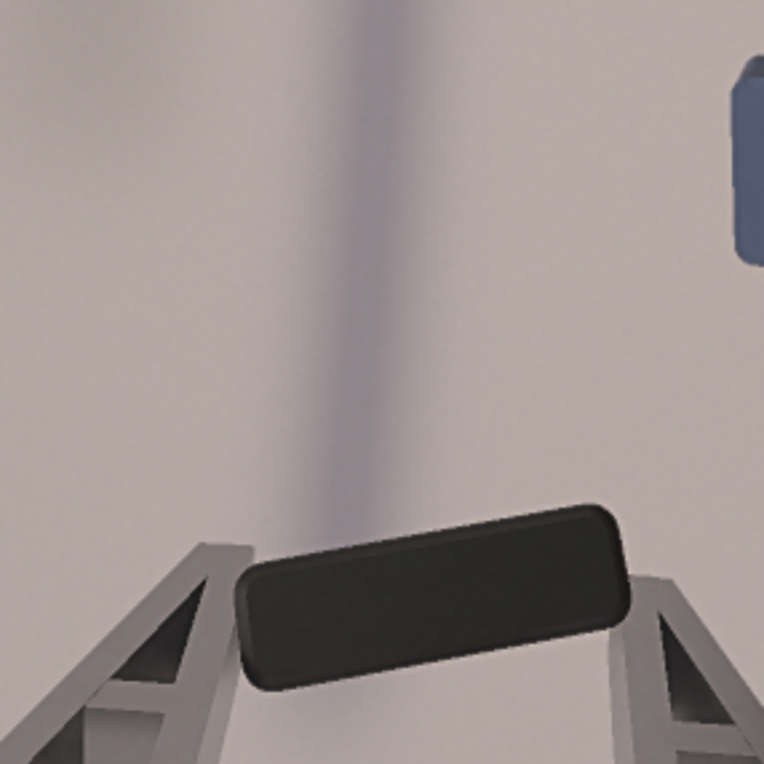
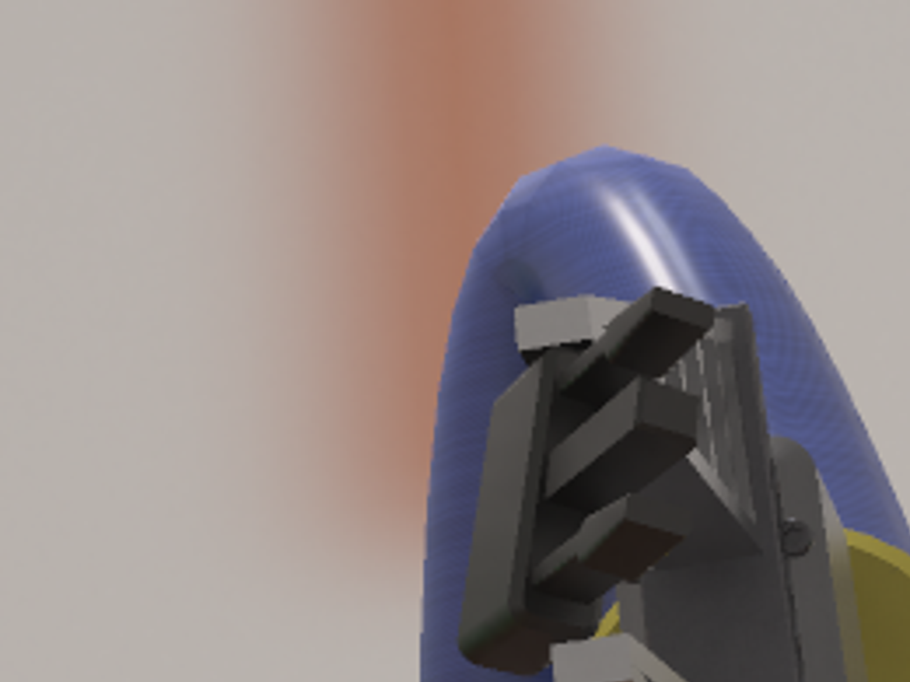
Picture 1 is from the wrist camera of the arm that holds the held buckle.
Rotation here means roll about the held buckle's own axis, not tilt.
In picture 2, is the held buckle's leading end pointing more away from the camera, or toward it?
Toward
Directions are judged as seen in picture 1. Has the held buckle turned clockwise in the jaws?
No
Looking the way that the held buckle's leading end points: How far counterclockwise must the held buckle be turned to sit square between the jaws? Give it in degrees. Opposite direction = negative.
-14.3
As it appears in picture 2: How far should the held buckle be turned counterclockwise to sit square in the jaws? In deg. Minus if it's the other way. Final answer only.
14.3
